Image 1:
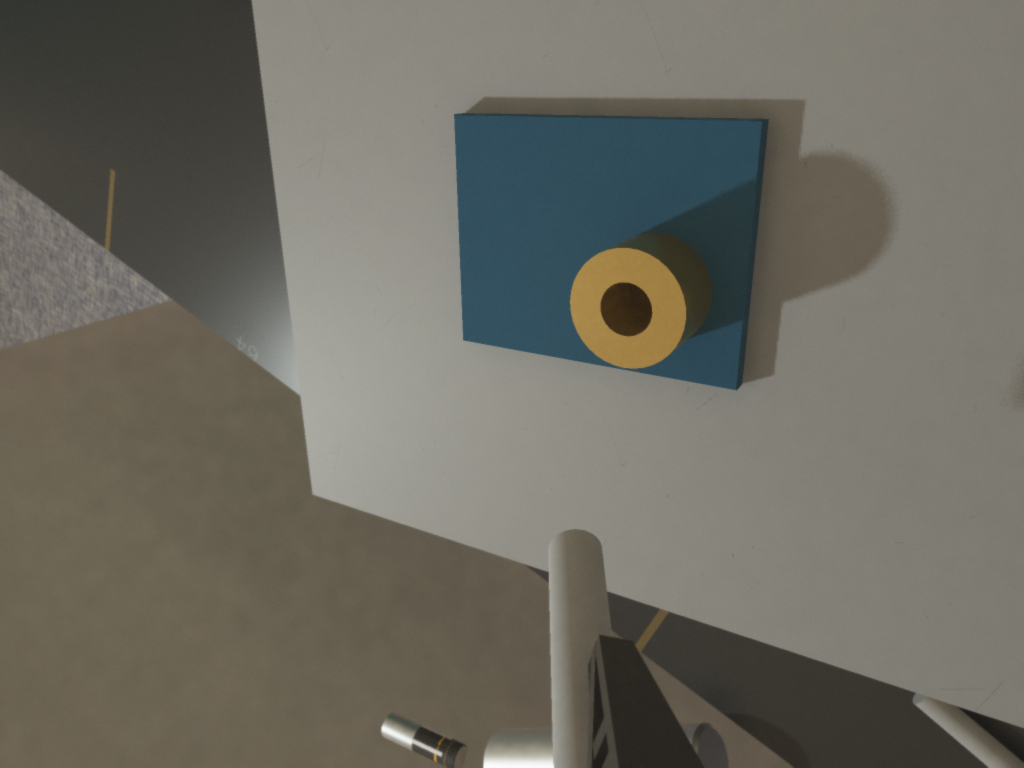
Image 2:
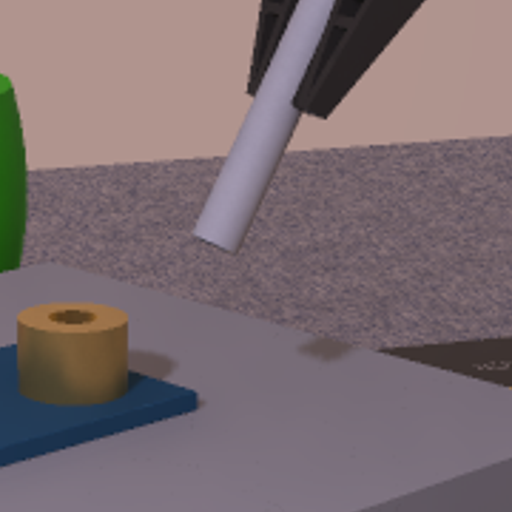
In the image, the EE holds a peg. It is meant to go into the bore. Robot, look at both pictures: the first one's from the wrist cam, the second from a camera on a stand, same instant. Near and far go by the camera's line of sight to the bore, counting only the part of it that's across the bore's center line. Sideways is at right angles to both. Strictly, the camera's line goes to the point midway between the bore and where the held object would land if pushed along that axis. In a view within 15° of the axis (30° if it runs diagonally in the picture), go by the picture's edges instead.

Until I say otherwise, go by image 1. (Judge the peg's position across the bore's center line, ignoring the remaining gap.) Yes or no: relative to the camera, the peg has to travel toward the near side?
Yes
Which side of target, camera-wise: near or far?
Far.
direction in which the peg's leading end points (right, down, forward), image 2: [-0.43, 0.90, -0.10]
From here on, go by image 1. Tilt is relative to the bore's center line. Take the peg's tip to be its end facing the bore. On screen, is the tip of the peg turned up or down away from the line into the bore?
up
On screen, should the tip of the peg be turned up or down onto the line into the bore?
down
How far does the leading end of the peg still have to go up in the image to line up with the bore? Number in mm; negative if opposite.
25.2
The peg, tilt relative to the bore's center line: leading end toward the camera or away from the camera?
away
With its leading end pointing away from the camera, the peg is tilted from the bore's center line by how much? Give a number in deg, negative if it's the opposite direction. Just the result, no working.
14.8
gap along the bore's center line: 21.3 mm
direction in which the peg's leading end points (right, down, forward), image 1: [0.03, -0.47, 0.88]
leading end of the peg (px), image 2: (214, 245)
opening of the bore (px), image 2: (72, 317)
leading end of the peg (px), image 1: (575, 550)
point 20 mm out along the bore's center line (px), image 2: (72, 218)
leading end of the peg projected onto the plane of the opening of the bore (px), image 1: (623, 495)
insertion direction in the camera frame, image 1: [0.51, -0.33, 0.80]
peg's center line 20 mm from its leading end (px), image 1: (581, 638)
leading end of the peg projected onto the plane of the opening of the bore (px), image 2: (213, 356)
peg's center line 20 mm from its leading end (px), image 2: (258, 147)
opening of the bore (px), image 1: (625, 309)
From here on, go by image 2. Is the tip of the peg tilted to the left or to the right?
The tip is tilted to the left.
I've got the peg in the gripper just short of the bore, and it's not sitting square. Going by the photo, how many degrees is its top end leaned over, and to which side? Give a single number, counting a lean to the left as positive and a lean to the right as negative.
-24.8°
